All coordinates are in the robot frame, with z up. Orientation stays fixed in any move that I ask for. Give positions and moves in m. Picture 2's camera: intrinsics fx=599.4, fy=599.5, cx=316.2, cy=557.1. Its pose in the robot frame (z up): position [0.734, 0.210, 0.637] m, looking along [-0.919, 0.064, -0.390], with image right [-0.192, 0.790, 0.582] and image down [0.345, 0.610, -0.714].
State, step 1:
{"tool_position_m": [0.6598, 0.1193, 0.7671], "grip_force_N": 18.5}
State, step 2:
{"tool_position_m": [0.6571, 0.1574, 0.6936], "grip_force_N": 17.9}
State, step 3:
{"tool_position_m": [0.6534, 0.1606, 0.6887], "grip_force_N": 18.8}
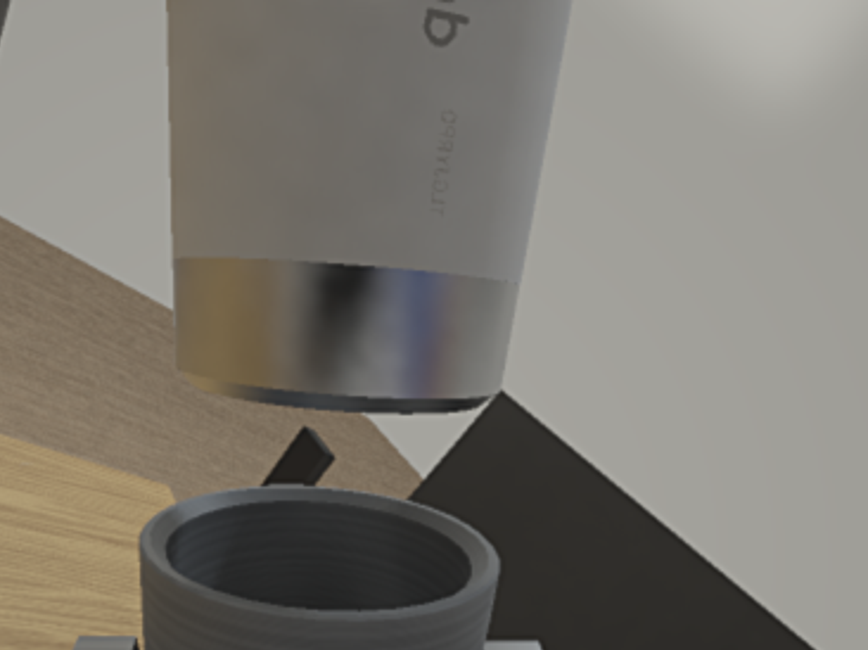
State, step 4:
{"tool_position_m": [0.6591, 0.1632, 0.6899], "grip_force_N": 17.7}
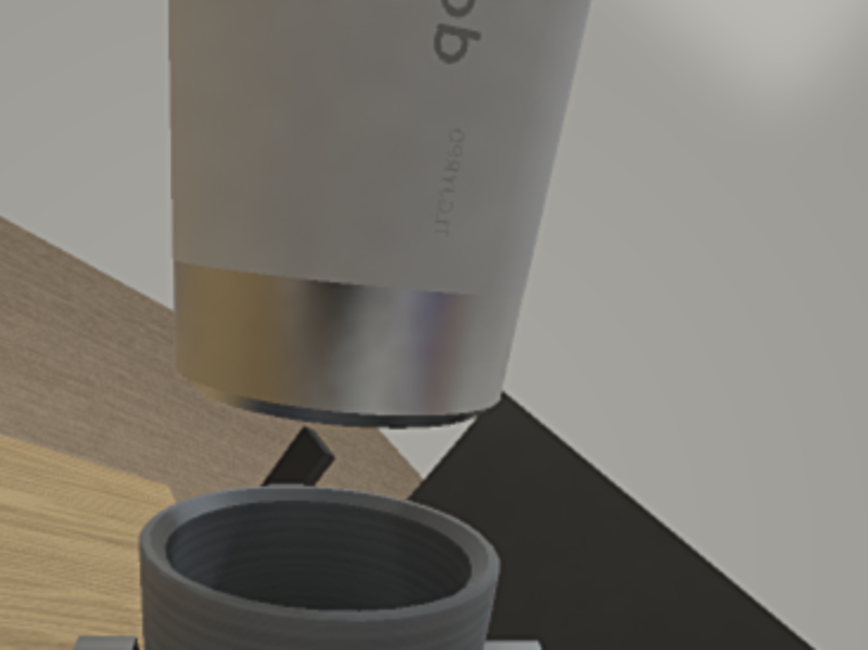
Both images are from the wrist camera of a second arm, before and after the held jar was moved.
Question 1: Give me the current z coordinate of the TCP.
0.6899
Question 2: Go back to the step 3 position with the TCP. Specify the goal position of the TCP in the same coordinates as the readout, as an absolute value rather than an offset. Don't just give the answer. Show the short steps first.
Now at [0.6591, 0.1632, 0.6899]
Move by [-0.0057, -0.0026, -0.0012]
x: 0.6591 - 0.0057 = 0.6534
y: 0.1632 - 0.0026 = 0.1606
z: 0.6899 - 0.0012 = 0.6887
=> [0.6534, 0.1606, 0.6887]
